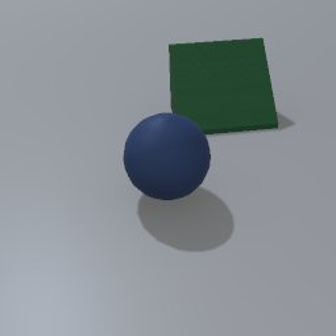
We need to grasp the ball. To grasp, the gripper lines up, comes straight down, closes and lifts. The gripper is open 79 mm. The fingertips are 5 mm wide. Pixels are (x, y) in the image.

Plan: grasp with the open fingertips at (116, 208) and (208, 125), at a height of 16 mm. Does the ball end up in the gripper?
Yes.
